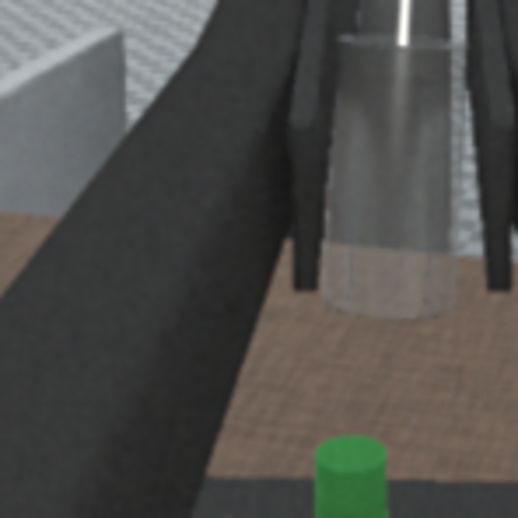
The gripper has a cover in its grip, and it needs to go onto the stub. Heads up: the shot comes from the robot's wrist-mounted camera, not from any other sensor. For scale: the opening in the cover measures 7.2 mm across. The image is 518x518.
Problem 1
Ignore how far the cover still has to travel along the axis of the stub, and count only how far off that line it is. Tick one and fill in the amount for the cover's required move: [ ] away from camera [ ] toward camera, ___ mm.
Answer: Toward camera, 3.2 mm

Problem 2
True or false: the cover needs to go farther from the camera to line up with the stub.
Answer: False

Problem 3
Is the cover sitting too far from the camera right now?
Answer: Yes

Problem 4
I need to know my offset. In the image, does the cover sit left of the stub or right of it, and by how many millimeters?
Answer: Right of it, 3.4 mm

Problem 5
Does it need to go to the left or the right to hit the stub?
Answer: left

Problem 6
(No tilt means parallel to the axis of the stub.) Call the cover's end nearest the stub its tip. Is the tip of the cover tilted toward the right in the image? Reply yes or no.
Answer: no

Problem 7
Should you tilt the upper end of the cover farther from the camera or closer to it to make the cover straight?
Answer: closer
